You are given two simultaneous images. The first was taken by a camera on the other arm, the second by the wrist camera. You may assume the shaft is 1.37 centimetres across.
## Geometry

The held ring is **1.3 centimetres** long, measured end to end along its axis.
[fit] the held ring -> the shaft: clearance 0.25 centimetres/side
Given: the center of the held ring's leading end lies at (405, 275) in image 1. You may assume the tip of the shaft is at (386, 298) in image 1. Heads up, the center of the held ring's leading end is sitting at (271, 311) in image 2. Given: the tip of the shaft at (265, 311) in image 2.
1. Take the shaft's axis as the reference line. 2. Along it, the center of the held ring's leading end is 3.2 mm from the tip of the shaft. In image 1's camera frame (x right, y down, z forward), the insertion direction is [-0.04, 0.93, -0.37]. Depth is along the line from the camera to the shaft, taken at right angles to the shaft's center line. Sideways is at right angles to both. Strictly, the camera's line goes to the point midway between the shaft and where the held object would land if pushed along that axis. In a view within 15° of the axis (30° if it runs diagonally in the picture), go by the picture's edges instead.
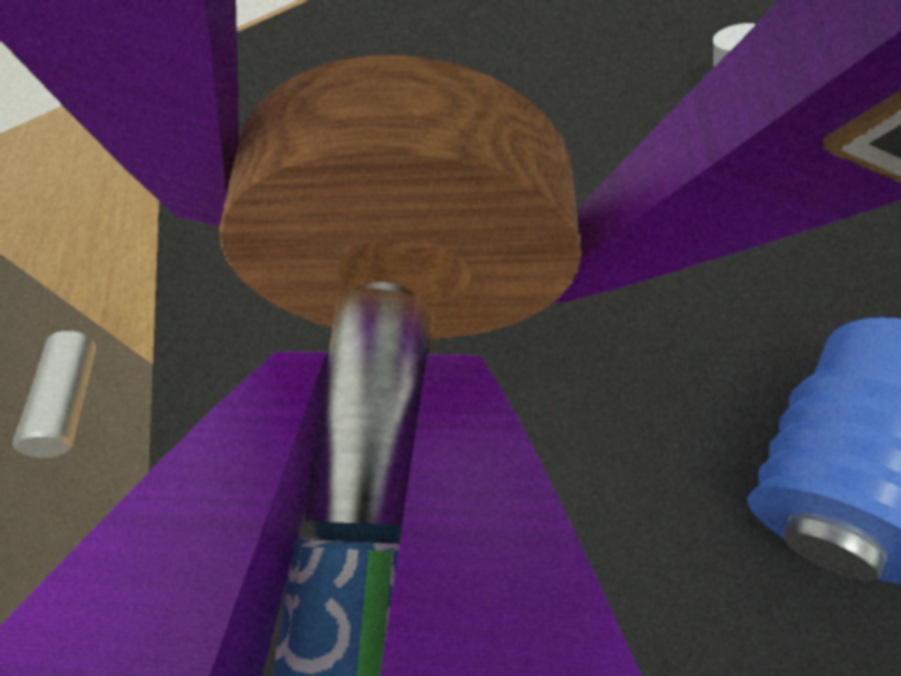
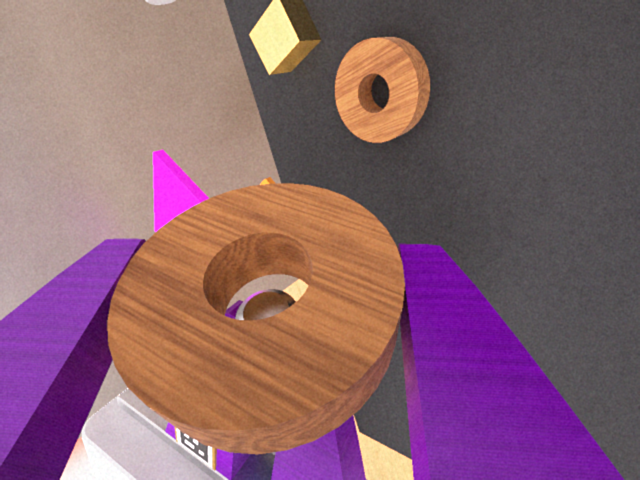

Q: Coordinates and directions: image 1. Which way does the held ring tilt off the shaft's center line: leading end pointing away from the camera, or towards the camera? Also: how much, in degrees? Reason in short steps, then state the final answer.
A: Leading end at (405, 275)
10 mm back along its center line: (408, 217)
If it were straight, that would be at (410, 217)
The difference has a component of 0.6 px away from the camera
At about 3.92 px/mm, that's 0.6 / 3.92 = 0.2 mm
Its tail end leans asin(0.2 / 10) = 1° that way, so its leading end points towards the camera
Final answer: towards, 1 deg
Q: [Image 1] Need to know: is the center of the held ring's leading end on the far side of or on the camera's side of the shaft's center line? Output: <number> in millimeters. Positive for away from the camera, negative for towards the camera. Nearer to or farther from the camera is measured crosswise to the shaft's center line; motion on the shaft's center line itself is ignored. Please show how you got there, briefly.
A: Image 1: leading end at (405, 275), shaft at (386, 298)
Image 2: leading end at (271, 311), shaft at (265, 311)
Let g be the gap along the axis, d the offset away from image 1's camera, and s the offset to the right in image 1
s ≈ 2.4 mm
In image 1 it looks 3.5 mm out along the axis: 0.9 g - 0.43 d + 0.01 s = 3.5
In image 2 it looks -0.5 mm out along the axis: 0.53 g + 0.67 d - 0.52 s = -0.5
Solving: g = 3.2 mm, d = -1.4 mm
Final answer: -1.4
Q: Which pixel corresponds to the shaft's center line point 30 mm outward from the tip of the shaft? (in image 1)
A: (402, 135)
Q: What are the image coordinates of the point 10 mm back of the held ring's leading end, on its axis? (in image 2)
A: (261, 281)
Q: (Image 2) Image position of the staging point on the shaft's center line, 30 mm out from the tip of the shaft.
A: (231, 204)
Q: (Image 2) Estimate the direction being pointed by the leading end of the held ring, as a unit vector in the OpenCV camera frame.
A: [0.07, 0.68, 0.73]
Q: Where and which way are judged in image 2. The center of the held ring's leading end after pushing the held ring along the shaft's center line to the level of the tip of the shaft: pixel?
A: (273, 319)
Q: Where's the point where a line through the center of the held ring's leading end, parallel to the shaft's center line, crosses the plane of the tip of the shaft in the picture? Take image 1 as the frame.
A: (403, 295)
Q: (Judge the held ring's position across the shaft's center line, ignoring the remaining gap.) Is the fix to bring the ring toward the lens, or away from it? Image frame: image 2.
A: Away from the lens, 2.6 mm.
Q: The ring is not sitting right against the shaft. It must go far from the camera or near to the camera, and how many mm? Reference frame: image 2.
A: Far from the camera, by 2.6 mm.
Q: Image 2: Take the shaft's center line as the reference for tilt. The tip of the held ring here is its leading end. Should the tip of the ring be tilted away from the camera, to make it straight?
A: Yes
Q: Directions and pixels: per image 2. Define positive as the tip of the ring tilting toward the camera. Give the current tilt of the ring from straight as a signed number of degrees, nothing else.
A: 2
